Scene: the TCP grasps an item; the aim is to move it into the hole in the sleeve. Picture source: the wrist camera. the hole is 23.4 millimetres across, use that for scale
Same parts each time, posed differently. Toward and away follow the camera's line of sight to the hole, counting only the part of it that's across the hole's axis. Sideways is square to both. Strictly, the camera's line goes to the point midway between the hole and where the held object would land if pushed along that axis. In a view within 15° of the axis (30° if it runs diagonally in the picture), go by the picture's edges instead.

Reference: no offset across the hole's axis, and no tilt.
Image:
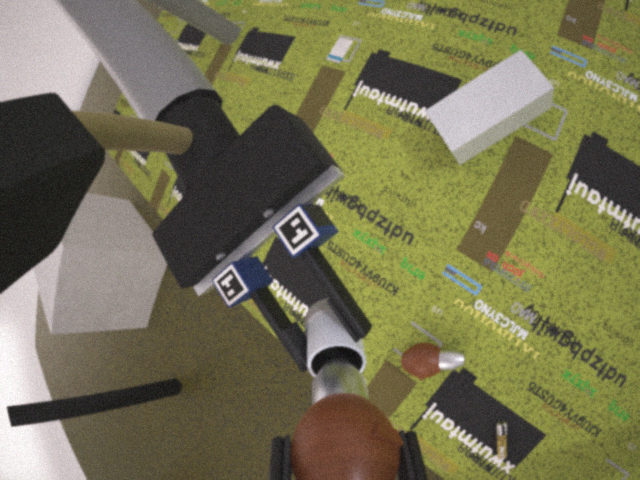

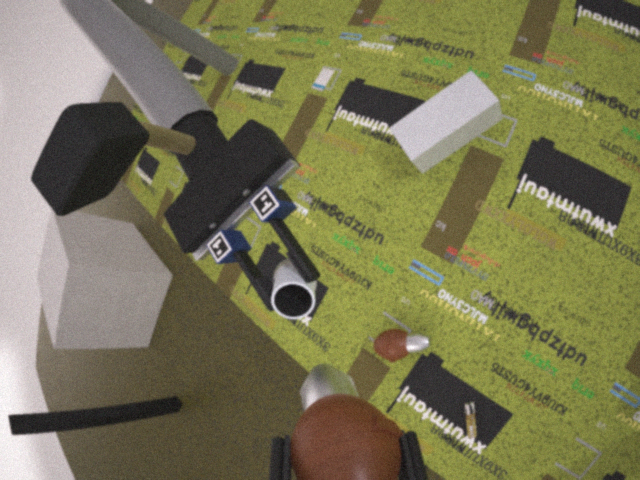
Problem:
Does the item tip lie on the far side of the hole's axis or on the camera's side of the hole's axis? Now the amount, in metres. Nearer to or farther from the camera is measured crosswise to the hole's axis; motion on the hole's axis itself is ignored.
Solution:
0.000 m

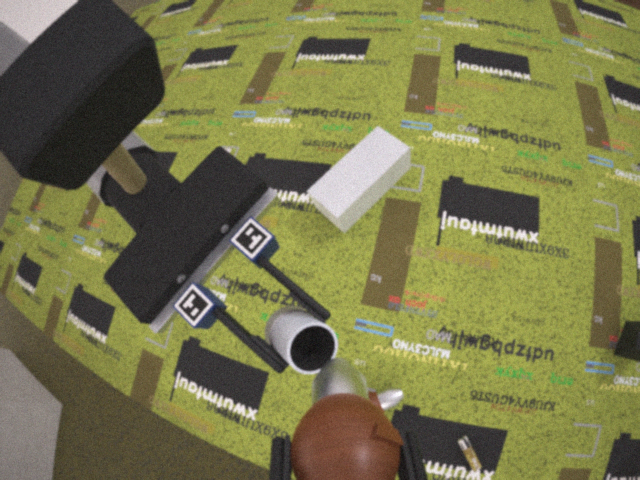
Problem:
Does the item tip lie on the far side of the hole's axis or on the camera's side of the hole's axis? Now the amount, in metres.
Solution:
Far side, 0.007 m

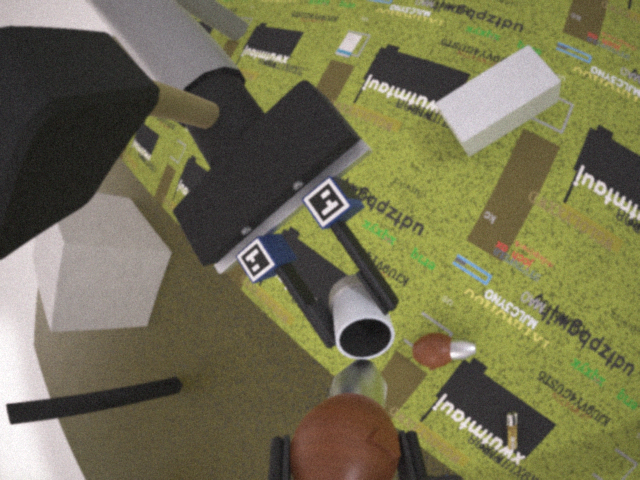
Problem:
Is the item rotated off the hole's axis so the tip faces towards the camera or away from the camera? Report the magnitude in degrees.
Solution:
Away, 3.3°
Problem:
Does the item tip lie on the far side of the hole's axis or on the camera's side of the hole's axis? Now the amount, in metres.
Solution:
Far side, 0.011 m

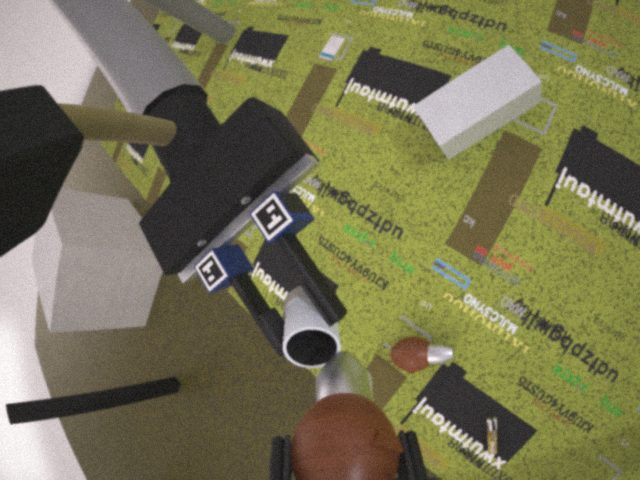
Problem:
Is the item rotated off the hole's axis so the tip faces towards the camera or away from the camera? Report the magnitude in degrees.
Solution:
Towards, 6.5°
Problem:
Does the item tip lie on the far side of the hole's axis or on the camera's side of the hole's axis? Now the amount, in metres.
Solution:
0.000 m

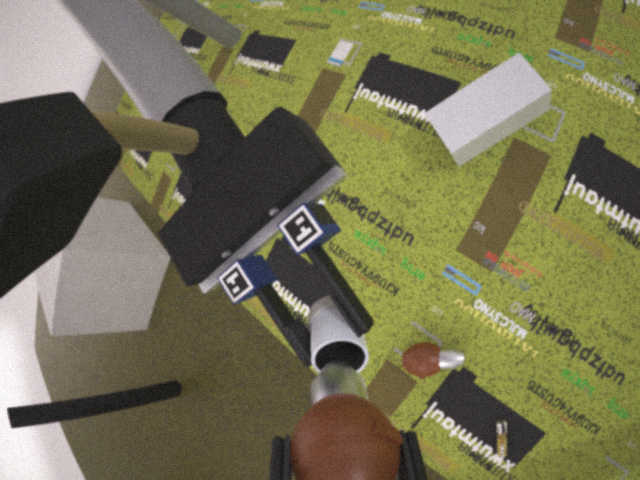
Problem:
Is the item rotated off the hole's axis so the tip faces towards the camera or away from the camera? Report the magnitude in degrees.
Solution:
Away, 2.1°
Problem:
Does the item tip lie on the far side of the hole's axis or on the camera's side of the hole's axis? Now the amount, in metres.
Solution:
Far side, 0.001 m
